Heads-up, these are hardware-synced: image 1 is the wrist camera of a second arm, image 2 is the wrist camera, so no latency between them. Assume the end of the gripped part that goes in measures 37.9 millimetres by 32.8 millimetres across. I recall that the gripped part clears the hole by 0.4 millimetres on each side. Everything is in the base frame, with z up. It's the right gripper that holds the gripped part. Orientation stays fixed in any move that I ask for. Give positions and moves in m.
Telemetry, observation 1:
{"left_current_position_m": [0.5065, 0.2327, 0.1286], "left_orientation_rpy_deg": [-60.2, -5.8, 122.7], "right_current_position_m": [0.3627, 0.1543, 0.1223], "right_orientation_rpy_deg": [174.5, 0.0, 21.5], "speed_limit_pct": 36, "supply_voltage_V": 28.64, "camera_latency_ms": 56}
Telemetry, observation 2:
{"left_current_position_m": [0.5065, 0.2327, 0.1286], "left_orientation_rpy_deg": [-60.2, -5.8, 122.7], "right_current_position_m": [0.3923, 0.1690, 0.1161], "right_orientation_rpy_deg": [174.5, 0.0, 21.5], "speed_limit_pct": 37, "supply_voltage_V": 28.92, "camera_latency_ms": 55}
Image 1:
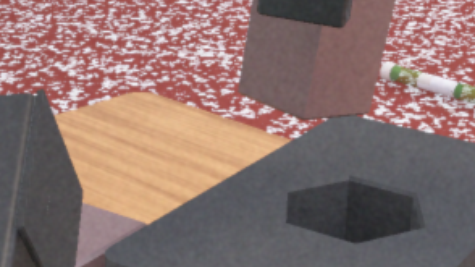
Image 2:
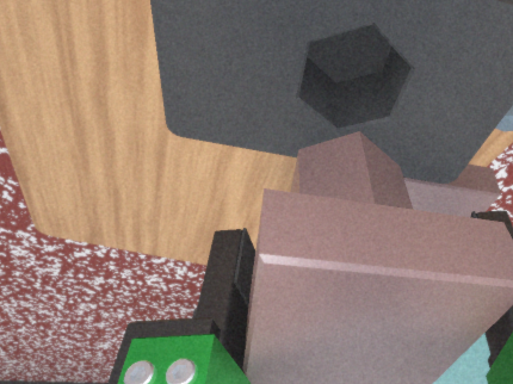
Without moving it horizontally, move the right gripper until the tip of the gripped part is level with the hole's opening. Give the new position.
[0.3923, 0.1690, 0.0877]

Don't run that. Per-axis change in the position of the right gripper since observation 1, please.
[0.0296, 0.0147, -0.0062]

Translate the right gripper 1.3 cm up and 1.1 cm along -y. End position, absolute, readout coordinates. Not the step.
[0.3923, 0.1580, 0.1291]

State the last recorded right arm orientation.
[174.5, 0.0, 21.5]
